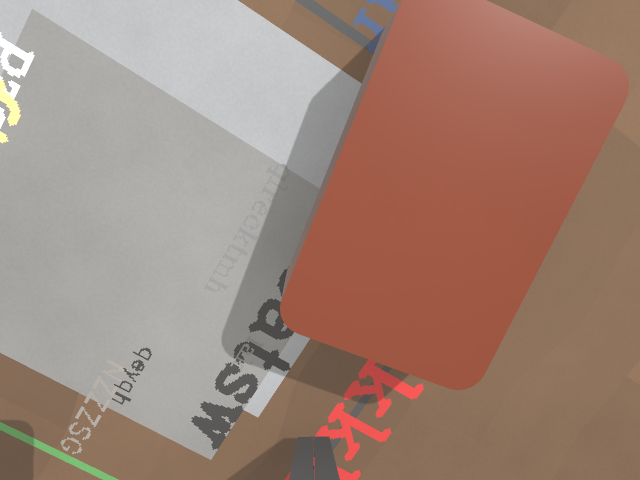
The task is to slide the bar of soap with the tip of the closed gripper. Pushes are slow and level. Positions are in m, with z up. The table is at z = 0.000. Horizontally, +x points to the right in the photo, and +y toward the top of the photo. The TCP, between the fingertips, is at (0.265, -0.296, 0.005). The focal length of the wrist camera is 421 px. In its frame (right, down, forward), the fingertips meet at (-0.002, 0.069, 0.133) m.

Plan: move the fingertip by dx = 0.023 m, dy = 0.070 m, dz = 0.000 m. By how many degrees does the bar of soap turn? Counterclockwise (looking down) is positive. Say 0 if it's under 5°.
0

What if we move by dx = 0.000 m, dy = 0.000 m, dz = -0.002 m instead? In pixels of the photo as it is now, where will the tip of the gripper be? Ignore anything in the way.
(313, 454)

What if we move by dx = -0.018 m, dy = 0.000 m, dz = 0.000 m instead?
(257, 460)
